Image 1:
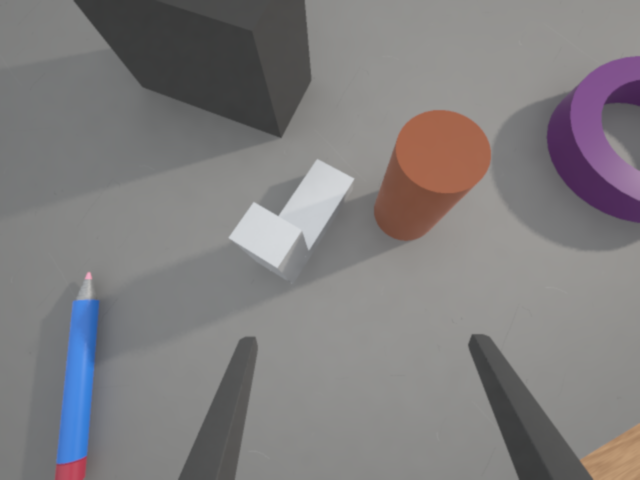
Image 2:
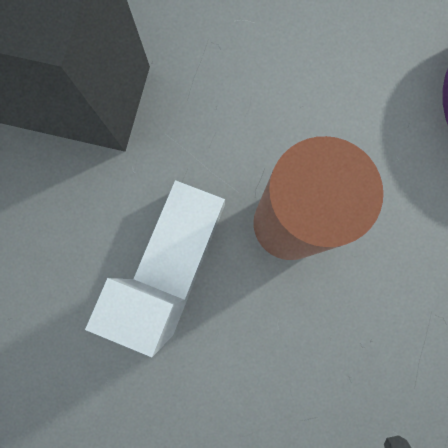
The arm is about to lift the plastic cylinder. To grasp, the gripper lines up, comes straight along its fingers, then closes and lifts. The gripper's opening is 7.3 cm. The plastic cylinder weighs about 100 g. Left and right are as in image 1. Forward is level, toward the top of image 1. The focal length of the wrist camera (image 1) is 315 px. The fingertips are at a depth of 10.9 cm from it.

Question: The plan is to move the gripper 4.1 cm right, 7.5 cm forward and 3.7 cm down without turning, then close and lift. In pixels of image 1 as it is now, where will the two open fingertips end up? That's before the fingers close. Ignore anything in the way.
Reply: (358, 186) and (502, 182)

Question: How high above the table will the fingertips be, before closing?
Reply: 5.9 cm

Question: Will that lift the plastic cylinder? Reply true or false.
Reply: true
